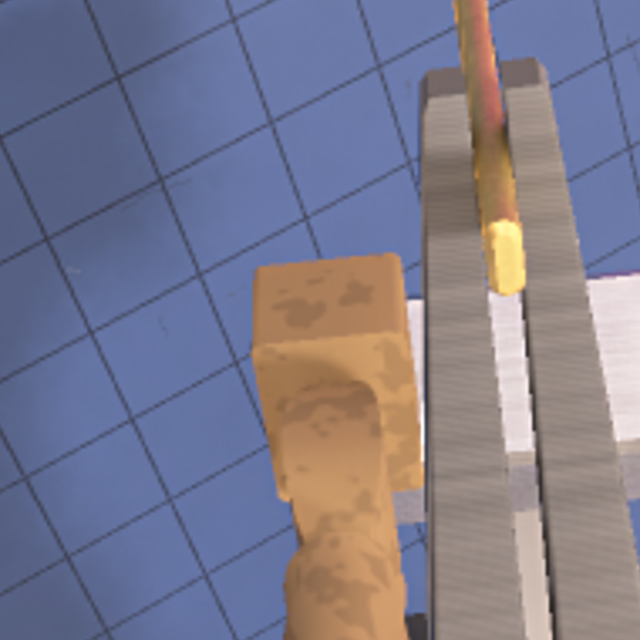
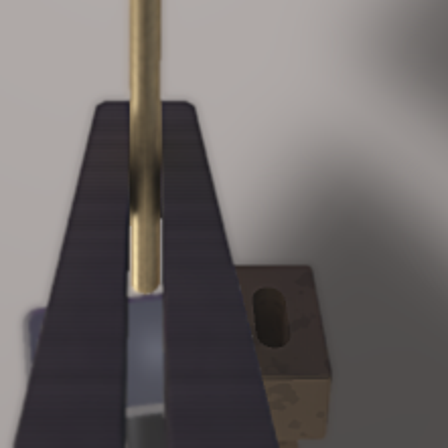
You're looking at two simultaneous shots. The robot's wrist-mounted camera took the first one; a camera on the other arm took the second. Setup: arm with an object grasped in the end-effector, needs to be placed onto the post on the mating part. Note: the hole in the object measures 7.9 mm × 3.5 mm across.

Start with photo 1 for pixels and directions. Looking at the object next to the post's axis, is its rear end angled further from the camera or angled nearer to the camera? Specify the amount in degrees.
0°
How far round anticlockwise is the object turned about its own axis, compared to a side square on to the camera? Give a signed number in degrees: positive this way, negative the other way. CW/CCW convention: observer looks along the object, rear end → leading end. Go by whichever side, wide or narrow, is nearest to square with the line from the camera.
6
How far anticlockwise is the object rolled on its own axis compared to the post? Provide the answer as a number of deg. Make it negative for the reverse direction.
-1
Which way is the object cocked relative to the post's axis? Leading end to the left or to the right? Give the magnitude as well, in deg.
0°
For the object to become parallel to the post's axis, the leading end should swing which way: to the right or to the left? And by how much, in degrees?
0°
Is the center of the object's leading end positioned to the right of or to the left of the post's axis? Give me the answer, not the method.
Left
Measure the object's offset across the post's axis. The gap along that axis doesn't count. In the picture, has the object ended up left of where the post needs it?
Yes
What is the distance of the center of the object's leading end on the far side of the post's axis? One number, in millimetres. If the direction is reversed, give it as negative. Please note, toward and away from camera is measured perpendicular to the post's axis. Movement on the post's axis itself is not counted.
0
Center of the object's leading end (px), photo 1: [338, 336]
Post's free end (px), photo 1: [505, 264]
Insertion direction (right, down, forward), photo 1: [-0.02, -0.61, 0.79]
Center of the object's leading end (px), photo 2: [271, 316]
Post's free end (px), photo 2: [145, 271]
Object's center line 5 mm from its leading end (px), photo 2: [268, 351]
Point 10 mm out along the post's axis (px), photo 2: [145, 342]
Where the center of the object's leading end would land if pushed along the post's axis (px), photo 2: [274, 268]
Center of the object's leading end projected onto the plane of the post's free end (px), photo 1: [336, 280]
